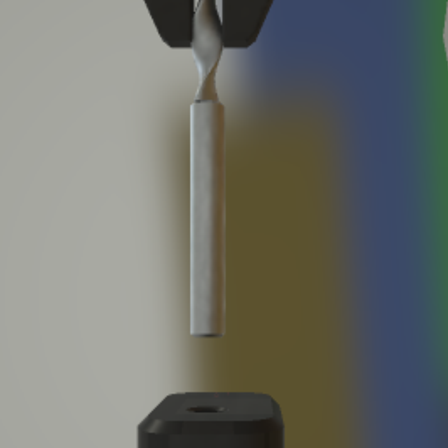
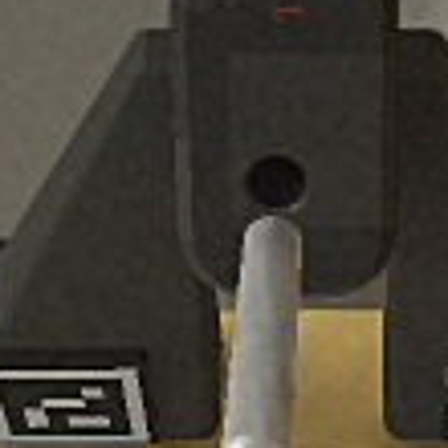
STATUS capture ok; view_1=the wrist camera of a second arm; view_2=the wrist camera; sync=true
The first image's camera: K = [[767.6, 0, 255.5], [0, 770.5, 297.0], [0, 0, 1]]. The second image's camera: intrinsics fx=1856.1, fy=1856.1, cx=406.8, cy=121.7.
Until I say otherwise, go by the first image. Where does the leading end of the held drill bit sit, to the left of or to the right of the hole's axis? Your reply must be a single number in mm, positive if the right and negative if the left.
0.0
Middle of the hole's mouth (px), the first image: (207, 409)
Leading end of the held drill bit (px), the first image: (207, 336)
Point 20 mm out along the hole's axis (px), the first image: (207, 240)
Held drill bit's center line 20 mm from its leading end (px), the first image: (207, 168)
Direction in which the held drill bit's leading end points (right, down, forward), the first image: [0.00, 1.00, -0.01]
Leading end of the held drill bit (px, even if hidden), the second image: (272, 239)
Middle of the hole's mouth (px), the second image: (277, 185)
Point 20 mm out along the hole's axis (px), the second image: (266, 321)
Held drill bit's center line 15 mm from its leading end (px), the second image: (264, 350)
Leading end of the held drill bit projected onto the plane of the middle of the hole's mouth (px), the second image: (277, 185)
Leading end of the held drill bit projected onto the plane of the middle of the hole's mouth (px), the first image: (207, 409)
